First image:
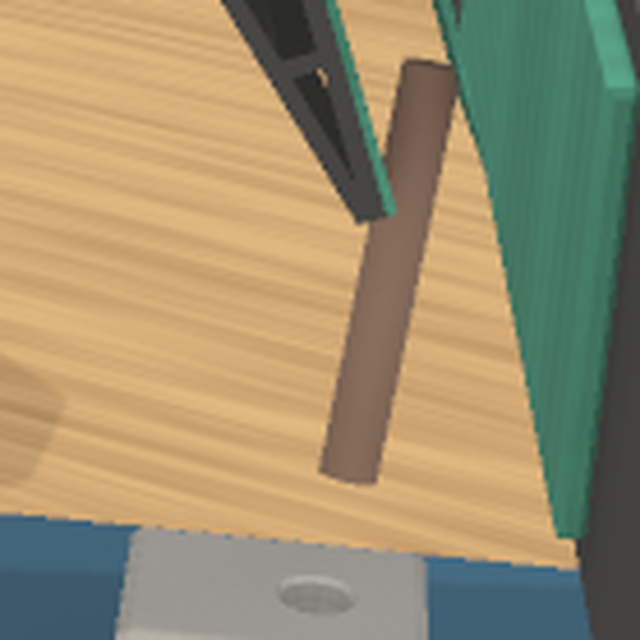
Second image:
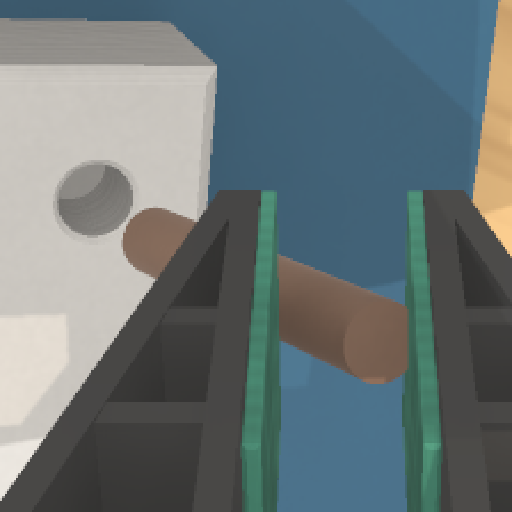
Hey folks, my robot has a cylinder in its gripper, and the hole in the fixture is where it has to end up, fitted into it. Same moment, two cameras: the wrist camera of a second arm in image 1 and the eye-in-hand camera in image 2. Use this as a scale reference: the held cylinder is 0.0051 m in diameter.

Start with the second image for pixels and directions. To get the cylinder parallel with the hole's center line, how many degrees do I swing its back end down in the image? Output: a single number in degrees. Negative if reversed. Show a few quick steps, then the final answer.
Leading end at [154, 240]
30 mm back along its center line: [334, 320]
If it were straight, that would be at [278, 407]
The difference has a component of 72.7 px up in the image
At about 14.61 px/mm, that's 72.7 / 14.61 = 5.0 mm
Its back end leans asin(5.0 / 30) = 10° that way, so its leading end points down in the image
Answer: 10

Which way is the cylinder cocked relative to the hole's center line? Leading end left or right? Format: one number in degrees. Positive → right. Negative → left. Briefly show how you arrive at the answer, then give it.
Leading end at [154, 240]
30 mm back along its center line: [334, 320]
If it were straight, that would be at [278, 407]
The difference has a component of 60.2 px right
At about 15.45 px/mm, that's 60.2 / 15.45 = 3.9 mm
Its back end leans asin(3.9 / 30) = 7° that way, so its leading end points left
Answer: -7

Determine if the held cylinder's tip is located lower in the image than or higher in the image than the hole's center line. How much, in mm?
higher, 0.5 mm

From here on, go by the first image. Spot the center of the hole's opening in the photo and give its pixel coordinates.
[316, 594]

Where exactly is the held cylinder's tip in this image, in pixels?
[347, 475]

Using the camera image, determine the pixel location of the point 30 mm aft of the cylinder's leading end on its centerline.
[417, 135]

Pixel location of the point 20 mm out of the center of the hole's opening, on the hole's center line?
[336, 381]

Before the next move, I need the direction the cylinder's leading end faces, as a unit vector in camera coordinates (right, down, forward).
[-0.19, 0.98, 0.12]

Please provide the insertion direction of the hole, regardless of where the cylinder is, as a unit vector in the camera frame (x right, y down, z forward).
[-0.06, 0.96, 0.28]

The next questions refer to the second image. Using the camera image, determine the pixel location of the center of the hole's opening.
[97, 202]

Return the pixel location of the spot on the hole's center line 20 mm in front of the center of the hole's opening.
[162, 293]

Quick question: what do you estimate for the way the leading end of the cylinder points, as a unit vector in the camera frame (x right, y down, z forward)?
[-0.46, -0.22, 0.86]

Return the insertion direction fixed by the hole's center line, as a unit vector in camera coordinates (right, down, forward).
[-0.34, -0.40, 0.85]

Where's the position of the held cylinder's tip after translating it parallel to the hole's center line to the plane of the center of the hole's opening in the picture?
[118, 193]

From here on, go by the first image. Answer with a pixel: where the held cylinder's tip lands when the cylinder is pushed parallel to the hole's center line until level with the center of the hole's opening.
[336, 592]
